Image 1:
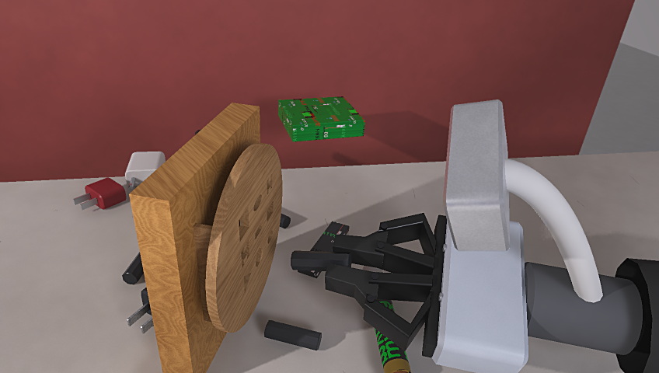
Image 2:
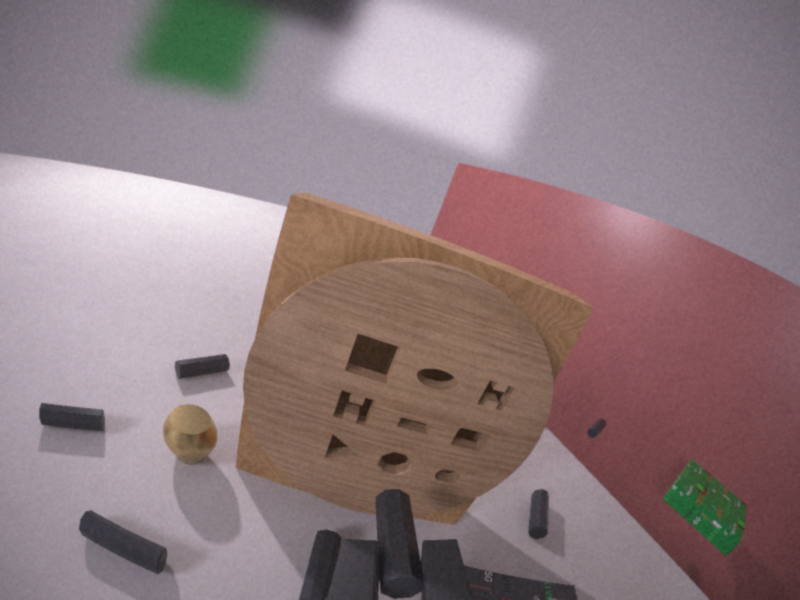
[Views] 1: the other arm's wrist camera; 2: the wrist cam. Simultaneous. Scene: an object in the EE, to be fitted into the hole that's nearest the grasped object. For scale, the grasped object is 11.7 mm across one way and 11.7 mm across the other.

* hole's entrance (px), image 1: (259, 257)
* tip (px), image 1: (293, 260)
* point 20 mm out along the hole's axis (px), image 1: (287, 262)
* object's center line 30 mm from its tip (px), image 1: (337, 261)
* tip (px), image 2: (392, 500)
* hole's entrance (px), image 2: (394, 464)
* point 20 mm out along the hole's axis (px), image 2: (394, 501)
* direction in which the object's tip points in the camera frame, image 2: [-0.08, -0.18, 0.98]
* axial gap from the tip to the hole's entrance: 24.5 mm
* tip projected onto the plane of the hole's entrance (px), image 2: (392, 454)
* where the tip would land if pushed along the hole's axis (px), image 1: (257, 253)

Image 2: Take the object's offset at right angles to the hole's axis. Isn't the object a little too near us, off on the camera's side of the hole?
Yes

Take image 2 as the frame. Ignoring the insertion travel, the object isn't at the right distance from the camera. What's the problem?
It's too close to the camera.

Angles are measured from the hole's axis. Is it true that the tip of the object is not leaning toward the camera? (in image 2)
Yes

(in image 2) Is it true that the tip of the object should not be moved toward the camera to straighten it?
No

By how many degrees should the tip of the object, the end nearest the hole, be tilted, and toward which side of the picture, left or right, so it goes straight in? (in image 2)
4° to the right

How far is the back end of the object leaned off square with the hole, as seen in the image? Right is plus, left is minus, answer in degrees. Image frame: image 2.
4°

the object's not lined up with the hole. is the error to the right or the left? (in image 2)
to the left

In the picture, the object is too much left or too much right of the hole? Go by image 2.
Too much left
